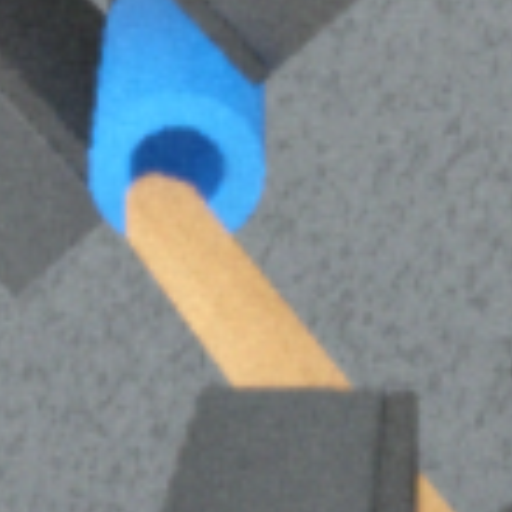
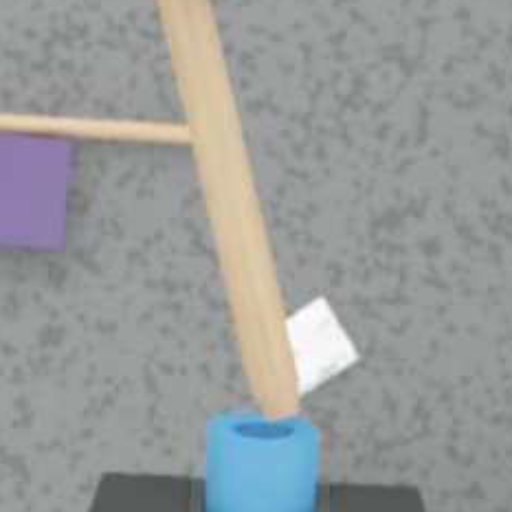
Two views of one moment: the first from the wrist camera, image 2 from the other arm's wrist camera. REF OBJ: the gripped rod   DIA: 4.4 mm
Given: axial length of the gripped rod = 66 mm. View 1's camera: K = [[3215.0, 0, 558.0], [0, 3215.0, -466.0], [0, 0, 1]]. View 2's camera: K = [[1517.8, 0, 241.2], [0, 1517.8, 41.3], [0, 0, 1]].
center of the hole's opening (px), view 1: [177, 172]
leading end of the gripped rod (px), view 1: [149, 199]
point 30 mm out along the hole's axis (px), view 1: [160, 476]
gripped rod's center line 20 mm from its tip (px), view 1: [271, 358]
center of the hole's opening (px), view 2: [262, 428]
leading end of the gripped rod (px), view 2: [282, 415]
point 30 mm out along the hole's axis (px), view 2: [277, 85]
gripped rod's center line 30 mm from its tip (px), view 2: [203, 81]
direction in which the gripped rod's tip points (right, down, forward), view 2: [0.23, 0.96, -0.13]
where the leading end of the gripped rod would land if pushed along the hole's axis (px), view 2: [282, 430]
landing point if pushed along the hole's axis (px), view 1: [150, 187]
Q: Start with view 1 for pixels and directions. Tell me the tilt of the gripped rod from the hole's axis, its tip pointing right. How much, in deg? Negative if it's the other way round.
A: -19
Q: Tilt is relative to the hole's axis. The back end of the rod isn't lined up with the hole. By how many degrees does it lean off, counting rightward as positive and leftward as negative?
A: +19°
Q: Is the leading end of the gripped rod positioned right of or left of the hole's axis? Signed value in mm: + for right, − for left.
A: -1.4
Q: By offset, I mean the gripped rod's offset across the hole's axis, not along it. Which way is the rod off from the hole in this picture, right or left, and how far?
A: Left, 1.4 mm
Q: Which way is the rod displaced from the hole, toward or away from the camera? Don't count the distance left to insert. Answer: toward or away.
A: away
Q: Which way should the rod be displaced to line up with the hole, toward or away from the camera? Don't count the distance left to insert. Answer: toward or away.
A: toward
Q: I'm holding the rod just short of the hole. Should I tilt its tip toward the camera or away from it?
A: Toward the camera.
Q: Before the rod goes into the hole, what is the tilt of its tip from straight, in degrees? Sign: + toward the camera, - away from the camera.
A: -5°
